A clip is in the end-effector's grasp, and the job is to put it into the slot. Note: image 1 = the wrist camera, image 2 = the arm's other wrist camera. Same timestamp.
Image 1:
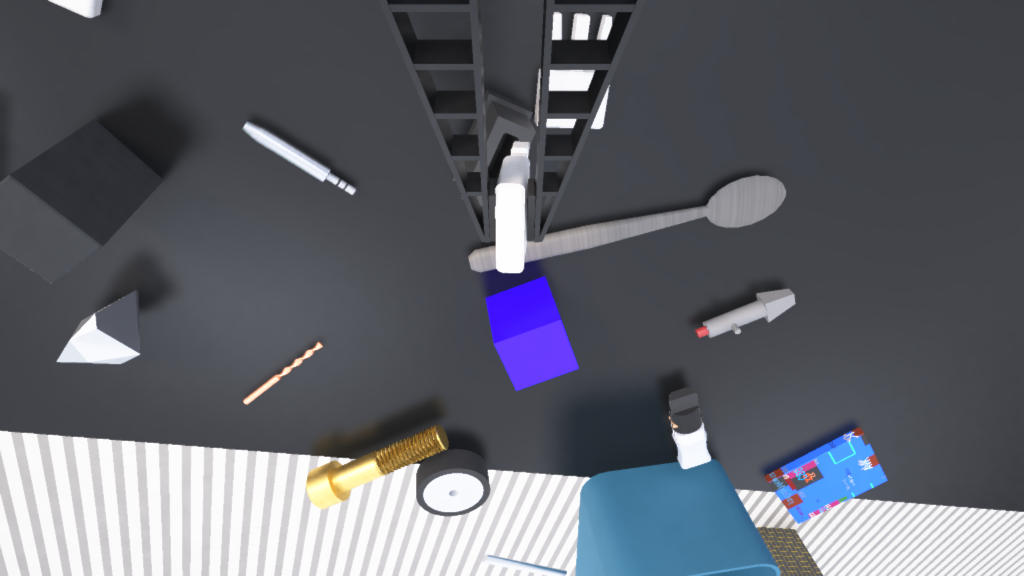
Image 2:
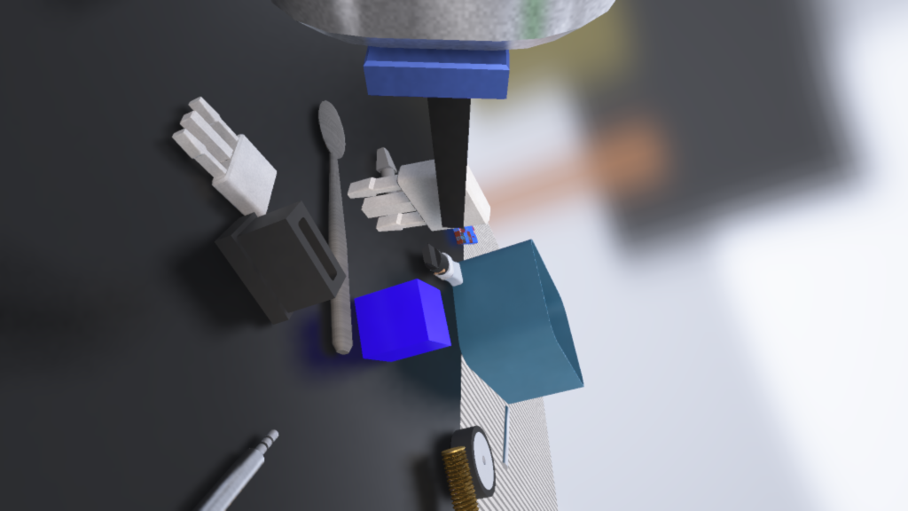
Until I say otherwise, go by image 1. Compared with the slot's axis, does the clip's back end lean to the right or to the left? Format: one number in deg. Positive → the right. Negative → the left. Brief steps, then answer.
Tip at (521, 173)
30 mm back along its center line: (514, 209)
If it were straight, that would be at (535, 208)
The difference has a component of 20.6 px to the left
At about 3.12 px/mm, that's 20.6 / 3.12 = 6.6 mm
Its back end leans asin(6.6 / 30) = 13° that way, so its tip points to the right
=> -13
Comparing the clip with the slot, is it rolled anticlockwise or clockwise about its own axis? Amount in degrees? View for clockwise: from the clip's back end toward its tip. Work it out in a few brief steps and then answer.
Across its tip, its midline runs from (513, 172) to (528, 173)
Matched to the slot, that would run from (514, 169) to (528, 176)
So it's rolled about 25° anticlockwise
=> anticlockwise, 25°
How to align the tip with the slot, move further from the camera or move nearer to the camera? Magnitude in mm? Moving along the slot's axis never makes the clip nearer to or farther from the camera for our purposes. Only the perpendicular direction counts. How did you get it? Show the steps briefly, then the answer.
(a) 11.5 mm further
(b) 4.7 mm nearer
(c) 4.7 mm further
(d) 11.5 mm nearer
Image 1: tip at (521, 173), slot at (497, 166)
Image 2: tip at (365, 208), slot at (318, 249)
Let g be the gap along the axis, d the offset away from image 1's camera, and s the offset to the right in image 1
s ≈ 7.5 mm
In image 1 it looks 5.0 mm out along the axis: 0.38 g + 0.92 d - 0.04 s = 5.0
In image 2 it looks 21.6 mm out along the axis: 0.87 g + 0.44 d + 0.21 s = 21.6
Solving: g = 25.4 mm, d = -4.7 mm
=> c
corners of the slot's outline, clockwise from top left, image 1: (504, 131), (520, 138), (492, 198), (476, 192)
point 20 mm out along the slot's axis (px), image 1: (504, 185)
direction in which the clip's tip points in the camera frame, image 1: [0.09, -0.56, 0.83]
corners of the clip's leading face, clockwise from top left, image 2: (350, 182), (382, 220), (379, 232), (347, 194)
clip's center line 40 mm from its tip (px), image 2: (463, 192)
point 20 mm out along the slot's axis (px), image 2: (362, 233)
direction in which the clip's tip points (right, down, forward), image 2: [-0.92, 0.10, 0.39]
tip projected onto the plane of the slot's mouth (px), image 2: (309, 228)
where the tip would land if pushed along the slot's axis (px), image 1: (511, 149)
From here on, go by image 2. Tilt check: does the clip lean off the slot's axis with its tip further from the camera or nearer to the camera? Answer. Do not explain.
further
